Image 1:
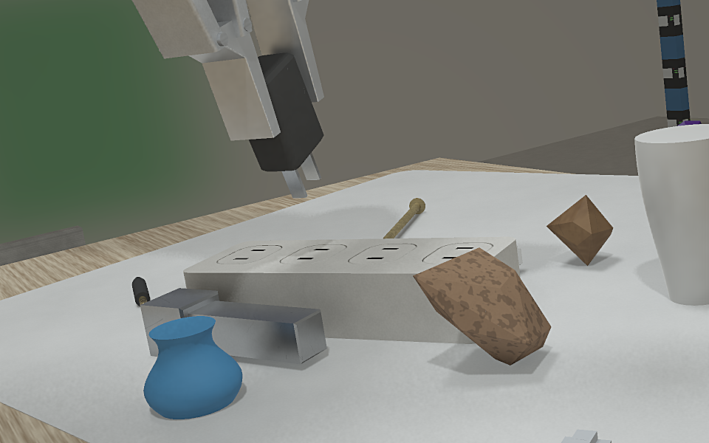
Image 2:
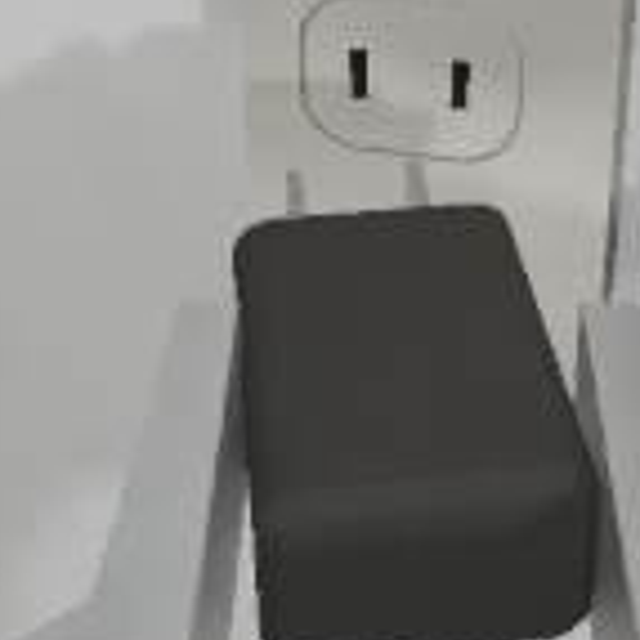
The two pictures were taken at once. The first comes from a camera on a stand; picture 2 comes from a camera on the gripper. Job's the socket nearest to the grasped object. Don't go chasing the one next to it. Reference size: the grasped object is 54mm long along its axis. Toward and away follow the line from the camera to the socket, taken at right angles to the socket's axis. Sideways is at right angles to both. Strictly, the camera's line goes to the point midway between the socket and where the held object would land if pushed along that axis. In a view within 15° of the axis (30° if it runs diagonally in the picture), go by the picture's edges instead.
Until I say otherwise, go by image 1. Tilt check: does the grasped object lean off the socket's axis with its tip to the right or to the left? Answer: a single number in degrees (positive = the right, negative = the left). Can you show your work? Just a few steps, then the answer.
Tip at (307, 188)
30 mm back along its center line: (281, 124)
If it were straight, that would be at (295, 114)
The difference has a component of 14.7 px to the left
At about 2.58 px/mm, that's 14.7 / 2.58 = 5.7 mm
Its back end leans asin(5.7 / 30) = 11° that way, so its tip points to the right
Final answer: 11
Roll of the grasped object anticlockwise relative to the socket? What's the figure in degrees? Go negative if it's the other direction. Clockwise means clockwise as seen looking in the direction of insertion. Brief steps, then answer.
Across its tip, its midline runs from (300, 188) to (314, 188)
Matched to the socket, that would run from (300, 188) to (314, 188)
So it's rolled about 0°
Final answer: 0
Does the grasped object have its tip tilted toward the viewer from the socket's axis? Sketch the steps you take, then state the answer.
If it were straight, the grasped object would be seen about 80° from end-on
It's seen about 63° from end-on
Its back end leans 80 - 63 = 17° toward the viewer, so its tip points away from the viewer
Final answer: No
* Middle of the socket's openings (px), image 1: (313, 254)
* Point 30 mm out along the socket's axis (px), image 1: (301, 182)
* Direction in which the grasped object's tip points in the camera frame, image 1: [0.31, 0.81, 0.50]
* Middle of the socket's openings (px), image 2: (409, 79)
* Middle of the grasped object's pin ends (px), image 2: (352, 188)
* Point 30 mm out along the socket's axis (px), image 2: (348, 220)
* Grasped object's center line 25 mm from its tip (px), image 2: (383, 338)
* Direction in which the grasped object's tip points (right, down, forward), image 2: [-0.14, -0.44, 0.89]
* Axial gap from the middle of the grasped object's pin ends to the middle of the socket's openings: 27.3 mm
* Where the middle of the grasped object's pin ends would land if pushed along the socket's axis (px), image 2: (407, 63)
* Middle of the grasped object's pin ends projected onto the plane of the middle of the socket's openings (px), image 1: (318, 253)
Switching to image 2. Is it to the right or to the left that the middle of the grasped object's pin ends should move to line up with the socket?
Right
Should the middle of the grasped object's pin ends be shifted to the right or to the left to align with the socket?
Right
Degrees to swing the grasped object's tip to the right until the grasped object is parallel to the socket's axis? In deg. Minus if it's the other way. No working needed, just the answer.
19
